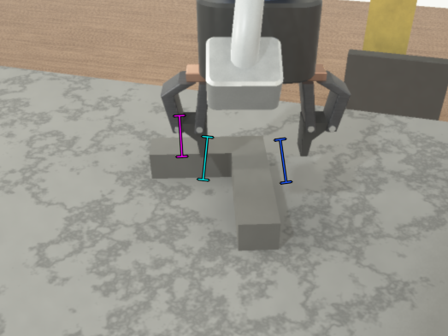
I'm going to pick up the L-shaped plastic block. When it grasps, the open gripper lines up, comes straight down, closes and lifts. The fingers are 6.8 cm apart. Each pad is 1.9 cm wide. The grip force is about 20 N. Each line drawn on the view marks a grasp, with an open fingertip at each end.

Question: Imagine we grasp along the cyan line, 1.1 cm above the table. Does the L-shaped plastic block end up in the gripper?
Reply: Yes.
